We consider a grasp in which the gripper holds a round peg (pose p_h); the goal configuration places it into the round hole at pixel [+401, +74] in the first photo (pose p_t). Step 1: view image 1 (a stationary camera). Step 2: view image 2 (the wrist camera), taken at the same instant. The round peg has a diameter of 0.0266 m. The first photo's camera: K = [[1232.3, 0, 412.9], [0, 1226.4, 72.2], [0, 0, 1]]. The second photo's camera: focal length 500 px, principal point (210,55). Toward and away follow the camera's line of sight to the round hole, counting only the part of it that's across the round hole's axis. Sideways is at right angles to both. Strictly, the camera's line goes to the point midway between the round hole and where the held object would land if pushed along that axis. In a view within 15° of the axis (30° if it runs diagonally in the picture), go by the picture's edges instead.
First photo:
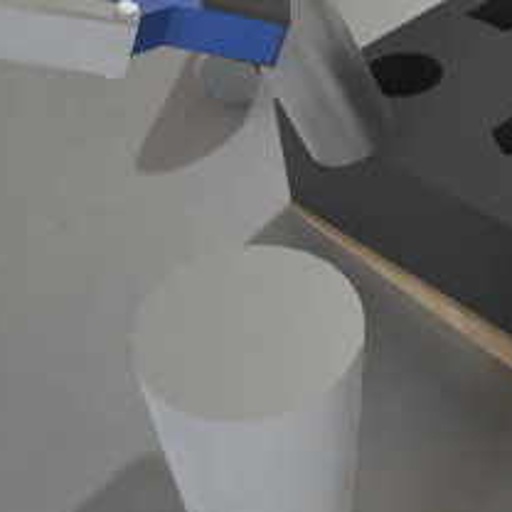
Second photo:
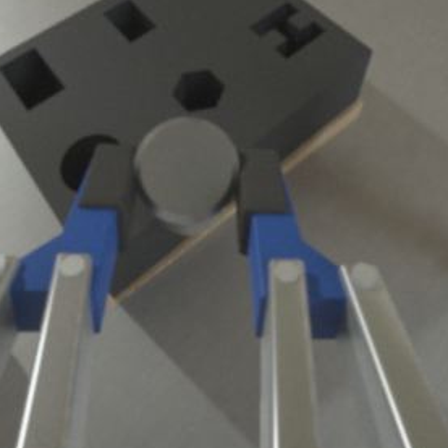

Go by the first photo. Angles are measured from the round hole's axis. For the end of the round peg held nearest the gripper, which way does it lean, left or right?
left
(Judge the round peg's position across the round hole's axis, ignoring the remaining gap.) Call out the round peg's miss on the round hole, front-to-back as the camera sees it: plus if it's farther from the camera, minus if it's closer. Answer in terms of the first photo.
-40 mm
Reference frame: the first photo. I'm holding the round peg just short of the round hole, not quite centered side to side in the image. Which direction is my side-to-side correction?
Rightward.
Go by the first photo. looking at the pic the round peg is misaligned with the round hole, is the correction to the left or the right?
to the right
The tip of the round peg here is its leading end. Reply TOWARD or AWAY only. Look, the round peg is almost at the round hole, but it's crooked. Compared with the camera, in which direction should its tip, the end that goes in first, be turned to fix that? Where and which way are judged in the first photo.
TOWARD
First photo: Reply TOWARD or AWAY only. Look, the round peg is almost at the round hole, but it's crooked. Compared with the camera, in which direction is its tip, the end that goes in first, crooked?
AWAY
